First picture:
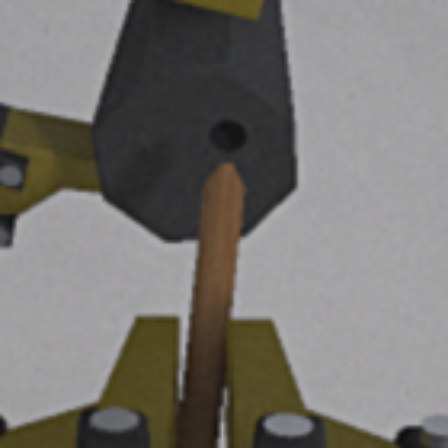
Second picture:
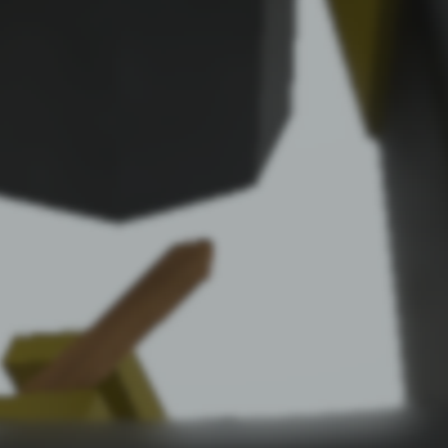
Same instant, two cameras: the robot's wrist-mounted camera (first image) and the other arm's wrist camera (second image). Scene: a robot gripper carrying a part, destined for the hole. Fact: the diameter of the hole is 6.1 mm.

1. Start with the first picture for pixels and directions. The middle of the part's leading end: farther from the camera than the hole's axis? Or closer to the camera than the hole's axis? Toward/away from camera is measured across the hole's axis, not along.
closer

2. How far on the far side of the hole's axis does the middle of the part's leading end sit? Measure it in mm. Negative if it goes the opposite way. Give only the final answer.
-4

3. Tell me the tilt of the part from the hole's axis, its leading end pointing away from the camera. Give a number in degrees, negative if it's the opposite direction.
-35

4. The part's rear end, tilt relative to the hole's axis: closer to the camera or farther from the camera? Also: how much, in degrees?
35° farther

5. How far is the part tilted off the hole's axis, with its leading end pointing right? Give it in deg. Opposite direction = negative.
5

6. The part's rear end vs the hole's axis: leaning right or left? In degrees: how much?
5° left
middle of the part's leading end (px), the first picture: (226, 165)
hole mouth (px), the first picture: (228, 136)
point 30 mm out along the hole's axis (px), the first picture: (226, 242)
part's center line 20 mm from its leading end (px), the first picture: (212, 297)
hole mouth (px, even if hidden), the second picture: (172, 109)
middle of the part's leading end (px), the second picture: (209, 242)
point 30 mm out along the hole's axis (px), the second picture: (170, 322)
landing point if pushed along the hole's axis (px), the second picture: (213, 115)
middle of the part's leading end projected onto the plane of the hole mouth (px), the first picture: (228, 112)

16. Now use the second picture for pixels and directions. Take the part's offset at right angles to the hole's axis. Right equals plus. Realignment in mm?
-4 mm

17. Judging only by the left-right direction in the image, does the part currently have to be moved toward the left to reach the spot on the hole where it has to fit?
Yes
